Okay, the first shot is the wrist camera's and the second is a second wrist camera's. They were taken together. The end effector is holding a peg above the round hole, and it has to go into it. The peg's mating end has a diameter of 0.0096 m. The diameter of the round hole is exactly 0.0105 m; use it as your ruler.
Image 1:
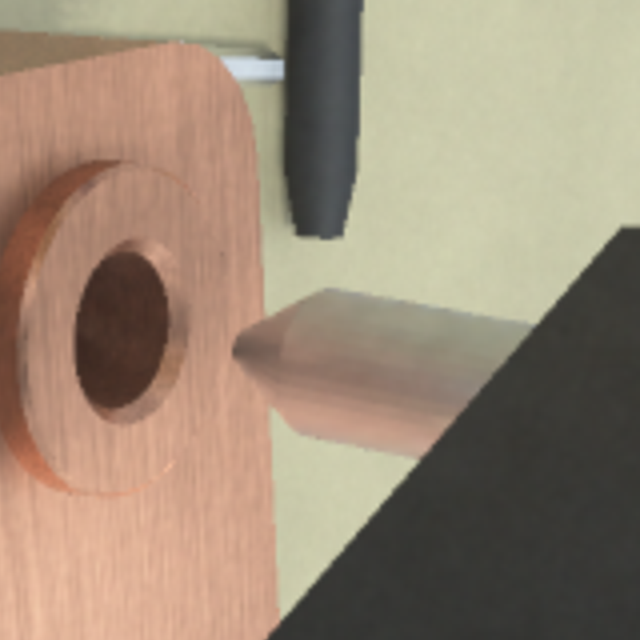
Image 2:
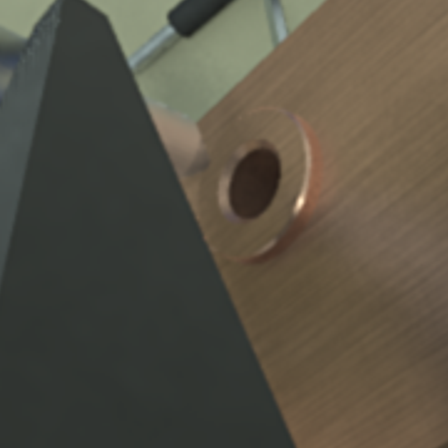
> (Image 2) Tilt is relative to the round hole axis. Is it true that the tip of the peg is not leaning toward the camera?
Yes
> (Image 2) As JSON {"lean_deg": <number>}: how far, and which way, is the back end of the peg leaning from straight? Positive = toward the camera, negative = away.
{"lean_deg": 3}
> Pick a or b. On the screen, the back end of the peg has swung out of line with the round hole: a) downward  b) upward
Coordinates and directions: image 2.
b
